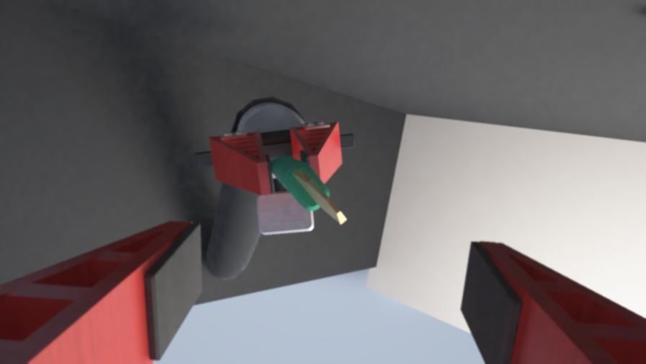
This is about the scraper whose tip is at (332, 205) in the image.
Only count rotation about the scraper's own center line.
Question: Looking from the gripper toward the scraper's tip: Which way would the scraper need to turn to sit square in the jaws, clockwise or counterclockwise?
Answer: Counterclockwise
